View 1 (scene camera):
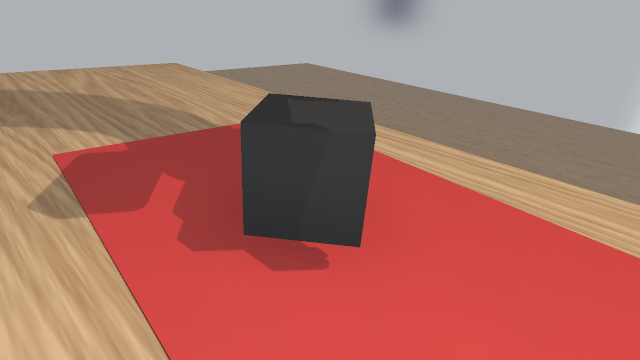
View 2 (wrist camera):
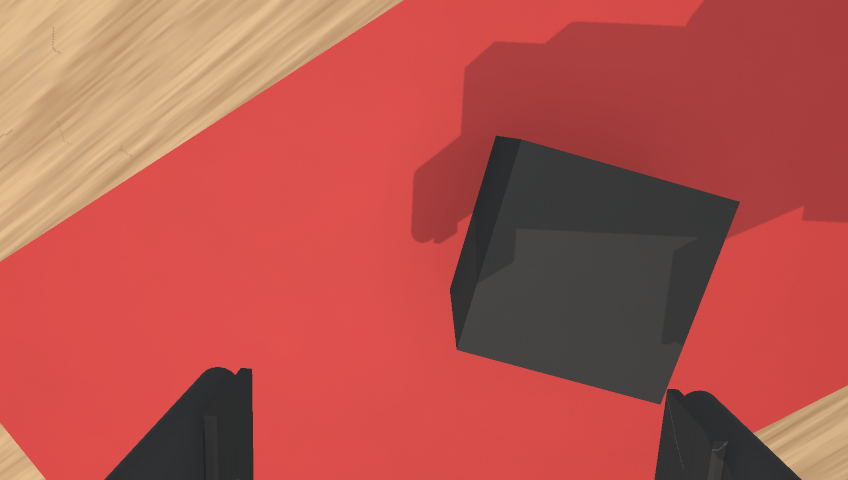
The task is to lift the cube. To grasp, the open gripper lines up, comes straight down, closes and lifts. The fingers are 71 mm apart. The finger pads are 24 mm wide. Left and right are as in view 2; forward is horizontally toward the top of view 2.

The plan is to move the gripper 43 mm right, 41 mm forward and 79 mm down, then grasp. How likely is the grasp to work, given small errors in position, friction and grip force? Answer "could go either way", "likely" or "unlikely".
likely

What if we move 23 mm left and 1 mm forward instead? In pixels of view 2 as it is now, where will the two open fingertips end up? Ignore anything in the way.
[122, 424] and [525, 444]

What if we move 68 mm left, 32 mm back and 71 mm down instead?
[112, 402] and [340, 413]
